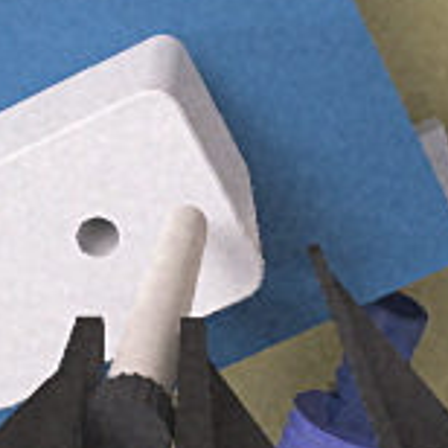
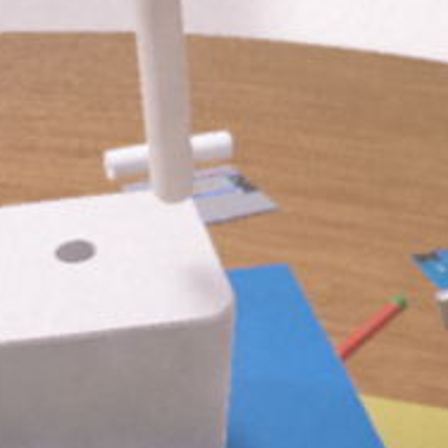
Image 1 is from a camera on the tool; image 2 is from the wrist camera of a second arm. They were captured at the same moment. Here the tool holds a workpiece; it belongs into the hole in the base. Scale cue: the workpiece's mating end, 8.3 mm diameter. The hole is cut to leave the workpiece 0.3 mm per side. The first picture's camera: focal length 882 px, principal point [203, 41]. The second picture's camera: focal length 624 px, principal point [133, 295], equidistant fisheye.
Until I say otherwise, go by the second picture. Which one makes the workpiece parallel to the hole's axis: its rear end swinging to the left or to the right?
right

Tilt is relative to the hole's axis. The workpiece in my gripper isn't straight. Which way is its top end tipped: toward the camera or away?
Away from the camera.

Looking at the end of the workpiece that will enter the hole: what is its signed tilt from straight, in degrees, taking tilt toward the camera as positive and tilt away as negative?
6°
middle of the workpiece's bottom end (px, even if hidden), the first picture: [188, 220]
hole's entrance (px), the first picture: [97, 237]
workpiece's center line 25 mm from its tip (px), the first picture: [174, 269]
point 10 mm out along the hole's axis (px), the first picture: [91, 259]
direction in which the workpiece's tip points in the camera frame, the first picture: [0.07, -0.12, 0.99]
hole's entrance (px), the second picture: [75, 251]
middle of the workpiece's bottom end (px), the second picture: [174, 202]
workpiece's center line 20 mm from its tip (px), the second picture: [166, 100]
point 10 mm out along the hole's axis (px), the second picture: [70, 207]
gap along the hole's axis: 9.3 mm
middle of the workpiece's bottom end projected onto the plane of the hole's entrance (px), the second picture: [175, 244]
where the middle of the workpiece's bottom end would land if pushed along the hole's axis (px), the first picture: [188, 202]

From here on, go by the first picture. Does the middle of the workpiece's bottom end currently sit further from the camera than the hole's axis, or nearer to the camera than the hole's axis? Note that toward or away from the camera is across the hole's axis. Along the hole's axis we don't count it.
nearer

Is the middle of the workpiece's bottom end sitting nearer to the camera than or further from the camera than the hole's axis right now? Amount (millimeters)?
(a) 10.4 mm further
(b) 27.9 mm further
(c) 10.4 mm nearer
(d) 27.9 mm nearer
c

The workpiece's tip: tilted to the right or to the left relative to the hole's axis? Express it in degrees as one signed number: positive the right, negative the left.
+5

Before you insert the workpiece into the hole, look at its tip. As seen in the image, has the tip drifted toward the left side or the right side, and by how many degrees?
The right side, 5 degrees
